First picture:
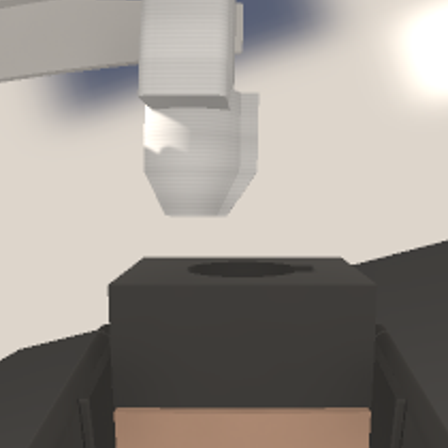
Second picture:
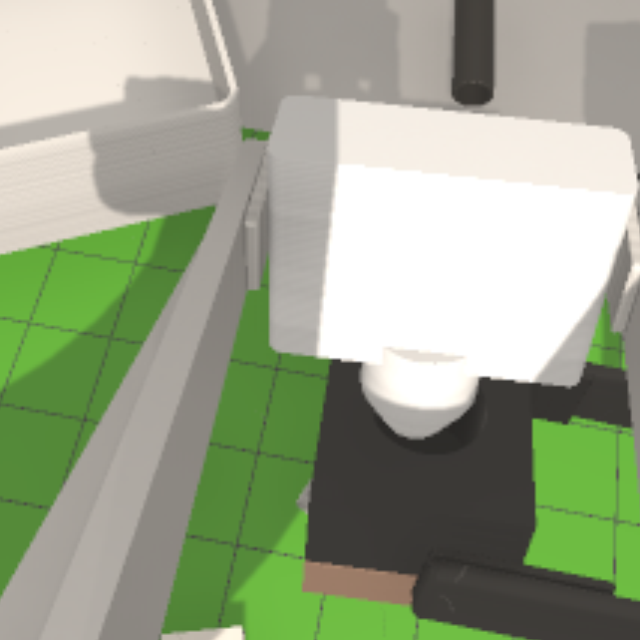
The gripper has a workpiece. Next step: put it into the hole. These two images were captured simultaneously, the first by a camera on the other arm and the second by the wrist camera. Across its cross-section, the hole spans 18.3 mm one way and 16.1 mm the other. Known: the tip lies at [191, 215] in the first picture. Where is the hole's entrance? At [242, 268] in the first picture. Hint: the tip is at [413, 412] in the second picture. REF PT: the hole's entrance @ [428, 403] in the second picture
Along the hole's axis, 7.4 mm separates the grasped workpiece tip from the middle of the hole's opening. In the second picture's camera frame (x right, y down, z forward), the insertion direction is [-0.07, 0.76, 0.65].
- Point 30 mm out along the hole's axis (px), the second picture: [459, 245]

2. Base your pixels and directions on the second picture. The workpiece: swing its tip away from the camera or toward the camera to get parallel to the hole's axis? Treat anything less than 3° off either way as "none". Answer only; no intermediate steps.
none
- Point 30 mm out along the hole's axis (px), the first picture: [242, 56]

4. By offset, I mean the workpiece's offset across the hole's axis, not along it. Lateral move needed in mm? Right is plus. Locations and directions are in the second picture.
1.6 mm

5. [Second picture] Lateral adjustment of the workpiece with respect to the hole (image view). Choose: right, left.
Right
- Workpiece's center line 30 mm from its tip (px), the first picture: [196, 13]
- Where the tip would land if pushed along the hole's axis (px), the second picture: [407, 447]
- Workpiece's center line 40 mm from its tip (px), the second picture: [449, 161]
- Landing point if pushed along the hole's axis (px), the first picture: [192, 266]

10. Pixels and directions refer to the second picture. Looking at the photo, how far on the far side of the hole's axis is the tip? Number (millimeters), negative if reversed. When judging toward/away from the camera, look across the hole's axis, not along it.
-7.5

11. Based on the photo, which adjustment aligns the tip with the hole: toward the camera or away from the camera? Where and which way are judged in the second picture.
Away

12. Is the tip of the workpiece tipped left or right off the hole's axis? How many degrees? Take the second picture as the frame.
Right, 1.5°

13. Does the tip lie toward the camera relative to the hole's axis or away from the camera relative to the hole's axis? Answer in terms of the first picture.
Away
